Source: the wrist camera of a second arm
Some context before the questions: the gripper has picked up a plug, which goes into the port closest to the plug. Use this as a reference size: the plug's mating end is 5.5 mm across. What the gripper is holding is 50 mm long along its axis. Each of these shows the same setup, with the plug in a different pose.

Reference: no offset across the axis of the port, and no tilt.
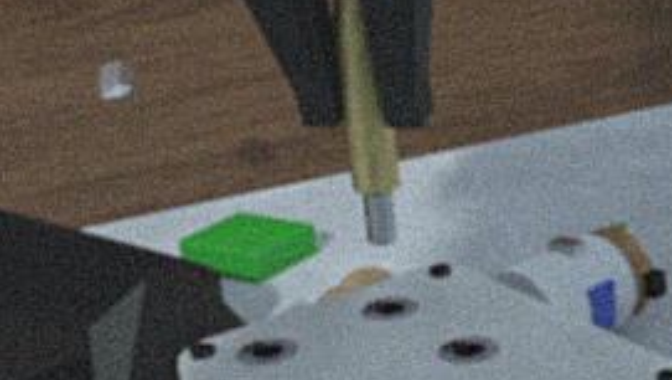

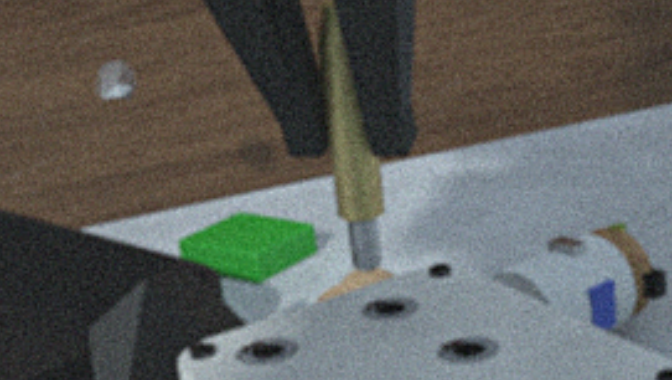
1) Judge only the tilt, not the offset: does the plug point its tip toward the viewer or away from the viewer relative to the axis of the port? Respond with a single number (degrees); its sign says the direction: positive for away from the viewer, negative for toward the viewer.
0
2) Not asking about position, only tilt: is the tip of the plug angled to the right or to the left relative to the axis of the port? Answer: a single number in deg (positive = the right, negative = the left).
0
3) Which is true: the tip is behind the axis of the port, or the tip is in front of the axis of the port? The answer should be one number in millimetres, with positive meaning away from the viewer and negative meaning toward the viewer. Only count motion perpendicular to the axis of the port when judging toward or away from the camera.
+2
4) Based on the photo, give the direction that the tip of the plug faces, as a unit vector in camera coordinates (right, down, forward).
[0.05, 0.93, 0.36]

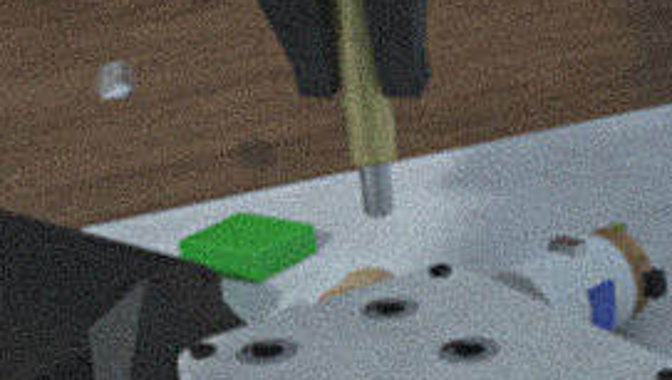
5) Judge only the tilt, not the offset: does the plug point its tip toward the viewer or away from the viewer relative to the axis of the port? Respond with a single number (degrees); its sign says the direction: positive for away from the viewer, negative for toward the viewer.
0
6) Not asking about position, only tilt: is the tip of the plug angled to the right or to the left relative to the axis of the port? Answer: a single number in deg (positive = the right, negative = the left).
0
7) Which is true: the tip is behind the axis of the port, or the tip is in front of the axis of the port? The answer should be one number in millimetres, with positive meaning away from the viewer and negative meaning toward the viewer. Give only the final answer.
0
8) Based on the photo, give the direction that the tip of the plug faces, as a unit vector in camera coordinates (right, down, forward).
[0.05, 0.93, 0.37]

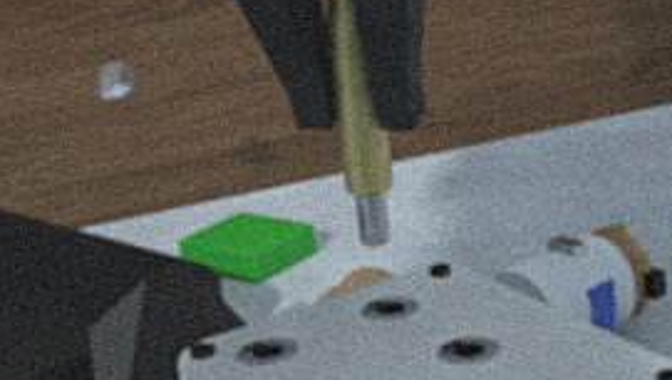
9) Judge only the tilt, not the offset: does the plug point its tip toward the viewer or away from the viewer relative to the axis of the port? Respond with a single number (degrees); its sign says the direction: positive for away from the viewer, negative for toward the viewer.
0
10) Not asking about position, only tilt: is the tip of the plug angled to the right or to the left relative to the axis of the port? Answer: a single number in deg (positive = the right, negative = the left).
0
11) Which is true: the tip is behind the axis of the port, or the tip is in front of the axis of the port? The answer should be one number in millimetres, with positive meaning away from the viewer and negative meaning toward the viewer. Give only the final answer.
+3
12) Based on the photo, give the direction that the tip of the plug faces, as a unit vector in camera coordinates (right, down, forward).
[0.05, 0.93, 0.36]

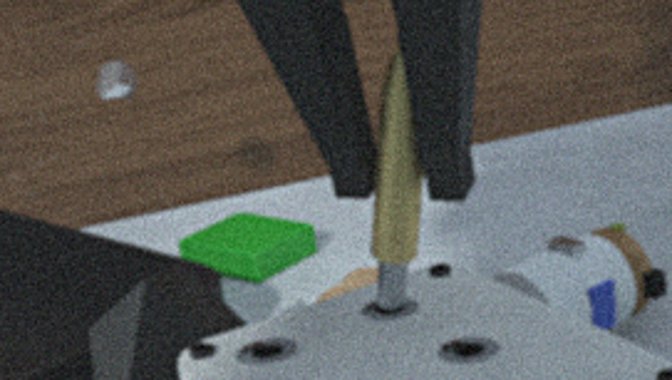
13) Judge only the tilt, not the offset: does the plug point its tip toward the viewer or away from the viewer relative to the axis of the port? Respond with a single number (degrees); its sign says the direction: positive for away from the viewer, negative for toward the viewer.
+5
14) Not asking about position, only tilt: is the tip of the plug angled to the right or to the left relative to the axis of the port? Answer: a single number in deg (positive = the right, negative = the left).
-9
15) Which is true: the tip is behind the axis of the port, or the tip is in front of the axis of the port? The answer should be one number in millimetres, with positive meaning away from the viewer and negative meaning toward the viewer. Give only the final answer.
0
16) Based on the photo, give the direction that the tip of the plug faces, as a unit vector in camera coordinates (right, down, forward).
[-0.12, 0.90, 0.41]

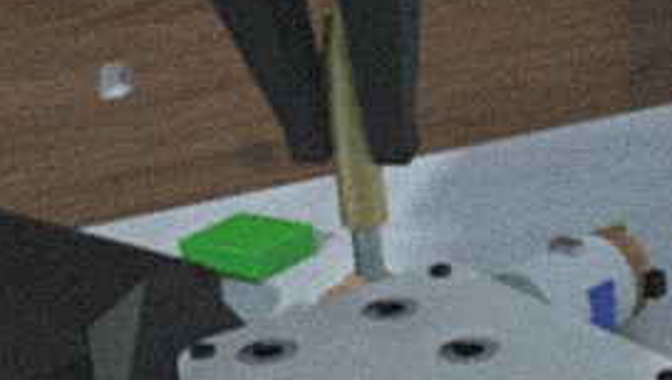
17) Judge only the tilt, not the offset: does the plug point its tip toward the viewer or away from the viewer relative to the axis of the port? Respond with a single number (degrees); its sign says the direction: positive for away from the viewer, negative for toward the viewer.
0
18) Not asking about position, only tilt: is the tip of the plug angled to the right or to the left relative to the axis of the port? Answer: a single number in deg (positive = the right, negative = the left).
0
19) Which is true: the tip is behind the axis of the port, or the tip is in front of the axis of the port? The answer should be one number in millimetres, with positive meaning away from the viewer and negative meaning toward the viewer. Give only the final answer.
+1
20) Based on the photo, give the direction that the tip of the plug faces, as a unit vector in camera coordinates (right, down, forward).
[0.05, 0.93, 0.36]

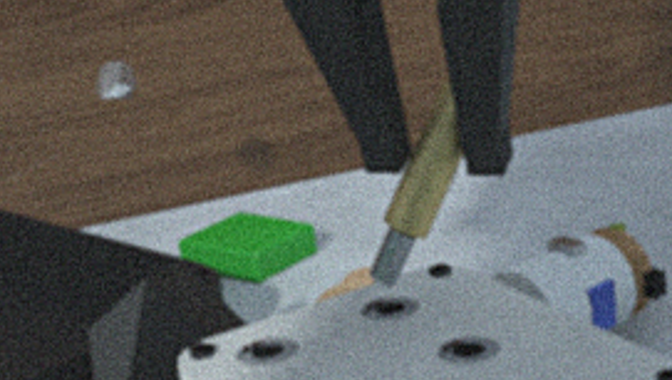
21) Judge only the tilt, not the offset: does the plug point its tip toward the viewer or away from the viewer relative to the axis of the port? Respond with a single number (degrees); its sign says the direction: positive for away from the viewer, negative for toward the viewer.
-6
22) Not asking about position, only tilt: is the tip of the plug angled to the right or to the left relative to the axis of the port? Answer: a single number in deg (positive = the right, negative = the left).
-29
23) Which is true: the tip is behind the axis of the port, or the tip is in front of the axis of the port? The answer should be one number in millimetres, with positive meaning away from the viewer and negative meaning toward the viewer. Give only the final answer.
-5
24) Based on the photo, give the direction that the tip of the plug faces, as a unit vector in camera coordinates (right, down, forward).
[-0.42, 0.90, 0.15]

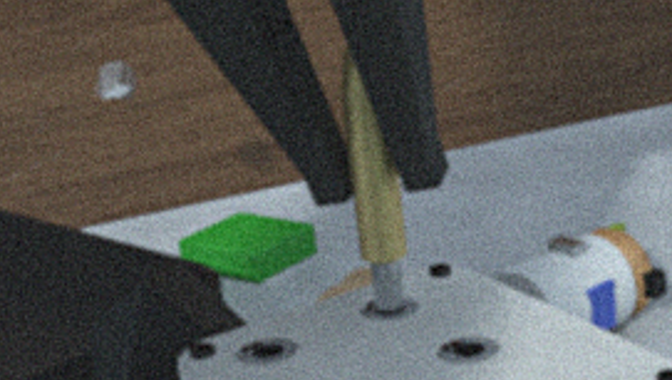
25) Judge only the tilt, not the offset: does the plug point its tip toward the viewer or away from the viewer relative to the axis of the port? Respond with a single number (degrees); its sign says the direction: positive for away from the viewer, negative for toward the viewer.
0
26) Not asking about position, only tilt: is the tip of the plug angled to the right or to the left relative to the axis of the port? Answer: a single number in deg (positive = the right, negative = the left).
0
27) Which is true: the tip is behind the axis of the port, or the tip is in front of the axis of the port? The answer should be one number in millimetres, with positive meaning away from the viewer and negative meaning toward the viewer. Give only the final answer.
0
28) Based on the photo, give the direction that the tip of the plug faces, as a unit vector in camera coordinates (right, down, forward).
[0.05, 0.93, 0.36]
